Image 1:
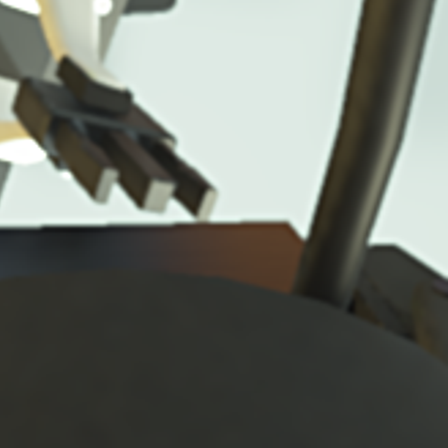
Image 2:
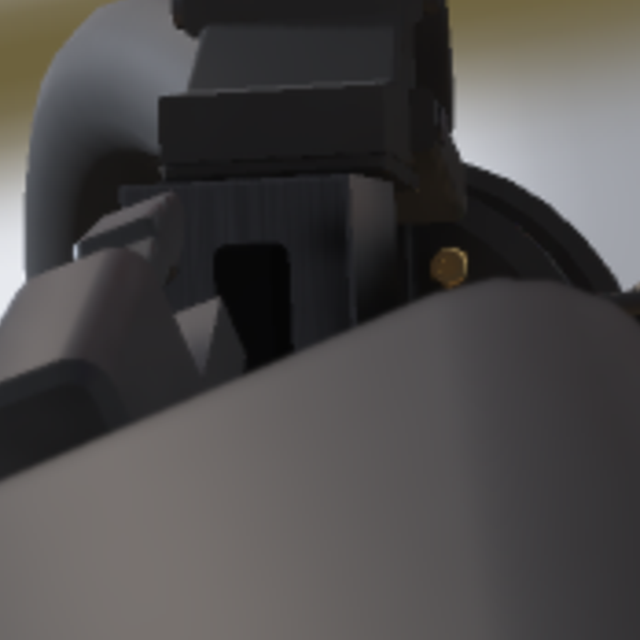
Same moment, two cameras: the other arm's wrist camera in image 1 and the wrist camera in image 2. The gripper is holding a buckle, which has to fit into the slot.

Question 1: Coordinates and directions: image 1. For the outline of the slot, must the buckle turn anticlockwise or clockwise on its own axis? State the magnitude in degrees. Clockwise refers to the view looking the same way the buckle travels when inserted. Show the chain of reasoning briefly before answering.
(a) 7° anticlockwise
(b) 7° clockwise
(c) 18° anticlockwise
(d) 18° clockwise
Across its leading end, its midline runs from [152, 214] to [164, 180]
Matched to the slot, that would run from [157, 214] to [159, 180]
So it's rolled about 18° anticlockwise
Answer: d

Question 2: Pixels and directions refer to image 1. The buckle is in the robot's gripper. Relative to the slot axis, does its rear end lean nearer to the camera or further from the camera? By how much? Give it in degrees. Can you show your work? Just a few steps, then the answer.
Leading end at [158, 197]
30 mm back along its center line: [102, 136]
If it were straight, that would be at [142, 156]
The difference has a component of 32.9 px nearer to the camera
At about 4.82 px/mm, that's 32.9 / 4.82 = 6.8 mm
Its rear end leans asin(6.8 / 30) = 13° that way, so its leading end points further from the camera
Answer: Nearer, 13°

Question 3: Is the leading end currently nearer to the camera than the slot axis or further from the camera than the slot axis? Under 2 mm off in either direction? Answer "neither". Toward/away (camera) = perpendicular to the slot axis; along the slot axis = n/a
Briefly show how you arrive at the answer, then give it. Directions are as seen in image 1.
Image 1: leading end at [158, 197], slot at [142, 289]
Image 2: leading end at [195, 339], slot at [256, 383]
Let g be the gap along the axis, d the offset away from image 1's camera, and s the offset to the right in image 1
s ≈ 6.4 mm
In image 1 it looks 14.7 mm out along the axis: 0.39 g - 0.92 d + 0.07 s = 14.7
In image 2 it looks 3.4 mm out along the axis: 0.23 g + 0.81 d - 0.53 s = 3.4
Solving: g = 33.7 mm, d = -1.2 mm
Answer: neither

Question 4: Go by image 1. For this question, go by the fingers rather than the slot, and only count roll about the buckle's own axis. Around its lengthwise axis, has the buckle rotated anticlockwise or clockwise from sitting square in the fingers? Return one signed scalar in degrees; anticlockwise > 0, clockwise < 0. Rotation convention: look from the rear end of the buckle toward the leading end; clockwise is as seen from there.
-3

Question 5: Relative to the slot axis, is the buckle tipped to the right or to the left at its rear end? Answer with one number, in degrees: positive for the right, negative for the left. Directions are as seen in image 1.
-13
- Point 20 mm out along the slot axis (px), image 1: [131, 241]
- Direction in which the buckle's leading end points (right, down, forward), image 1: [0.33, 0.45, -0.83]
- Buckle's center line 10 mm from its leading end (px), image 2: [184, 383]
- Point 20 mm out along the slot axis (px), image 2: [204, 401]
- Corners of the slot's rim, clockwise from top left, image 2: [212, 244], [288, 241], [301, 522], [225, 525]
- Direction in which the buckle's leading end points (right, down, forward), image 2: [-0.05, -0.25, 0.97]
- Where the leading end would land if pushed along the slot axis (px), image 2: [285, 320]
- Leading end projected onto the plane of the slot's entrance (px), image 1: [185, 267]
